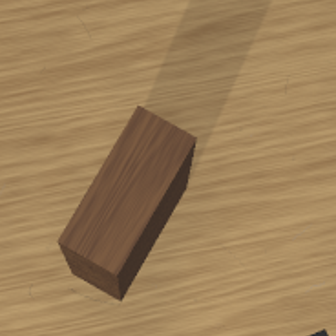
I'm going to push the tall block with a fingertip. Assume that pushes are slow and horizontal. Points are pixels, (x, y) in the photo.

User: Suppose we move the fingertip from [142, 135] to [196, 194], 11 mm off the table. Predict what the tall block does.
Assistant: It slides, and turns clockwise by about 15° (seen from above).
